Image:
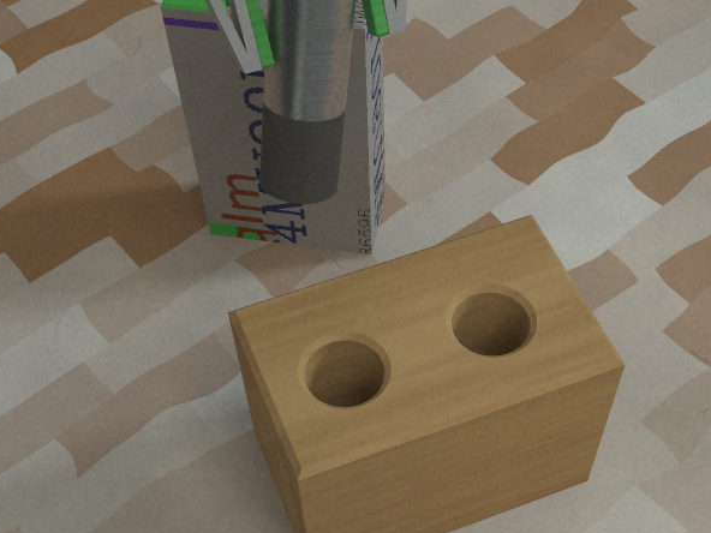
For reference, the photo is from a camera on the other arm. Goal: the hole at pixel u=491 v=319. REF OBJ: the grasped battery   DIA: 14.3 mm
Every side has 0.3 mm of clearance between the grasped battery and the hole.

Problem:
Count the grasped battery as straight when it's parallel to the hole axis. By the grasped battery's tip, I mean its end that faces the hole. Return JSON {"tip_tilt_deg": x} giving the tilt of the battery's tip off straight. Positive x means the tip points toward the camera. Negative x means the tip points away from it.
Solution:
{"tip_tilt_deg": 18}

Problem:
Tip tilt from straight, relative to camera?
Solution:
18° toward the camera.

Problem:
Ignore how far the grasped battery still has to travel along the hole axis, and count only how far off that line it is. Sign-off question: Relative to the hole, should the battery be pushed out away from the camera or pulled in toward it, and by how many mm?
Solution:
In toward the camera, 18 mm

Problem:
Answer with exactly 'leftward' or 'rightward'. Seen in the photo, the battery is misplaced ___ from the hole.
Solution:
leftward

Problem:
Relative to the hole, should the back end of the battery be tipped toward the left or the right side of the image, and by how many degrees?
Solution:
Toward the left side, 7 degrees

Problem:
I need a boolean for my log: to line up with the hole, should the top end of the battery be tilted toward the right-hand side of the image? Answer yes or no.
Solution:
no

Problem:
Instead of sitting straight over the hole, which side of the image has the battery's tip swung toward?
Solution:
Left
